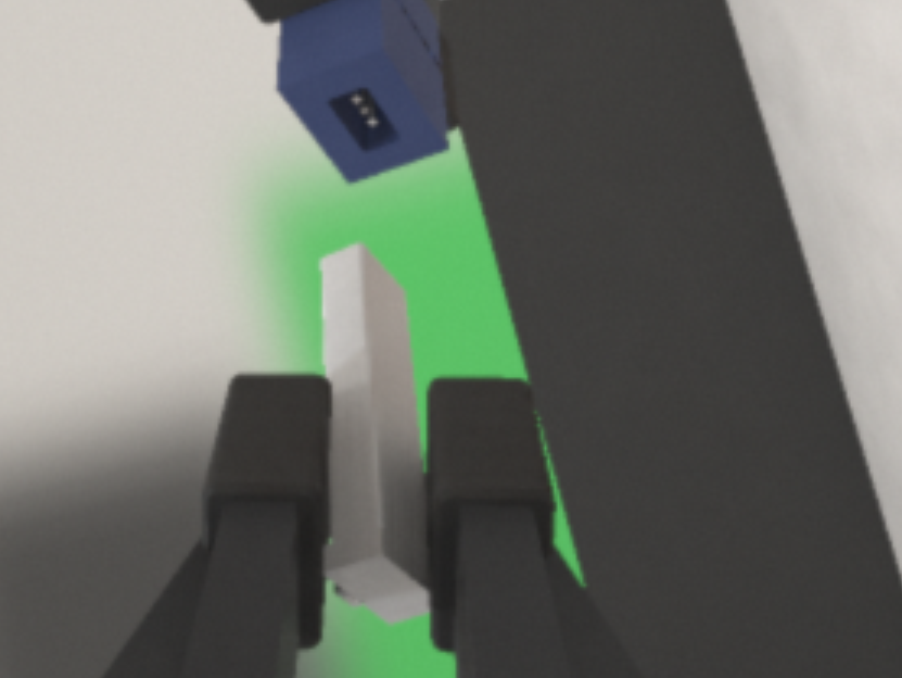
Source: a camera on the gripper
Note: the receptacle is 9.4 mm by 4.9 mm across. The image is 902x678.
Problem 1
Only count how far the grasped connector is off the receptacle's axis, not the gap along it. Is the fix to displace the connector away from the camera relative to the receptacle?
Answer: Yes
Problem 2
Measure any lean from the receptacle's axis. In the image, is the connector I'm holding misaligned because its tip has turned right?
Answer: No
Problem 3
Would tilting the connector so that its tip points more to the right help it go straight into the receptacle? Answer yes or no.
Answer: yes
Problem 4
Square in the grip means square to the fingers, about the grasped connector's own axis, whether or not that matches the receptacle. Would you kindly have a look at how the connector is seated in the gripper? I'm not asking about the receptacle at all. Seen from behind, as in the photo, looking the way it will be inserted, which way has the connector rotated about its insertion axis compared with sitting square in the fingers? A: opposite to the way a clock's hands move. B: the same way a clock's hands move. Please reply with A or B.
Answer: A
